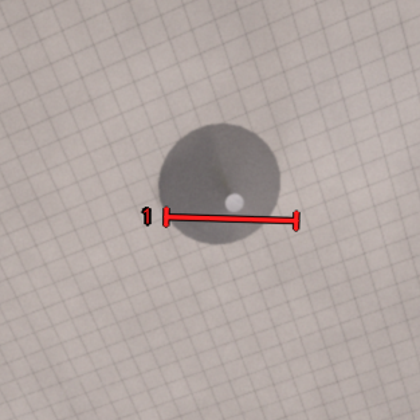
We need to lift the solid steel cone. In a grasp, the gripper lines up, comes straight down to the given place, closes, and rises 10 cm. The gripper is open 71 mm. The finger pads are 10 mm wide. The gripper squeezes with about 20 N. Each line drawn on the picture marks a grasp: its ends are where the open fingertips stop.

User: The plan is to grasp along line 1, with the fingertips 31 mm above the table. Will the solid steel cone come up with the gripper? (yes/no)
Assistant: no
